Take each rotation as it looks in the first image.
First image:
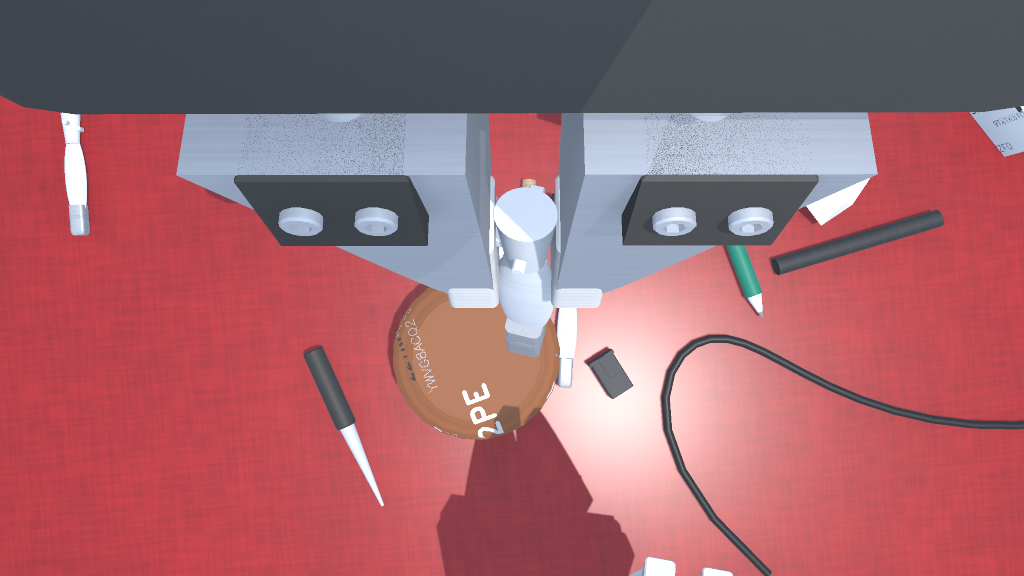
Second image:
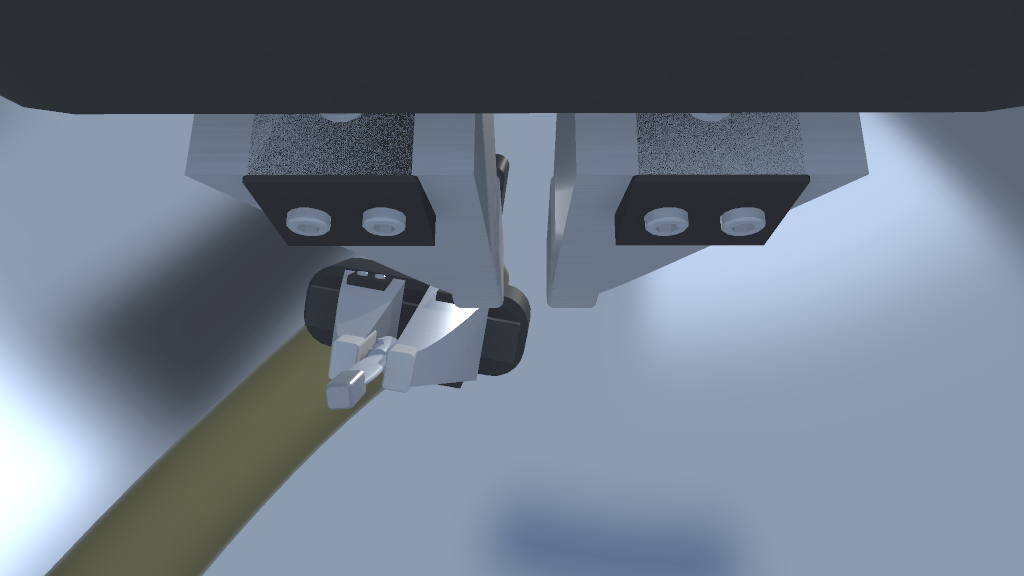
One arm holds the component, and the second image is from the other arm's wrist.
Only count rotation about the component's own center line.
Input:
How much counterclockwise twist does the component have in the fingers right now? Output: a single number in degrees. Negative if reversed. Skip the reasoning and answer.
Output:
-14
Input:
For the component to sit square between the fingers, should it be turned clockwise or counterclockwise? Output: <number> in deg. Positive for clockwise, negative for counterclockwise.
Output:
-14
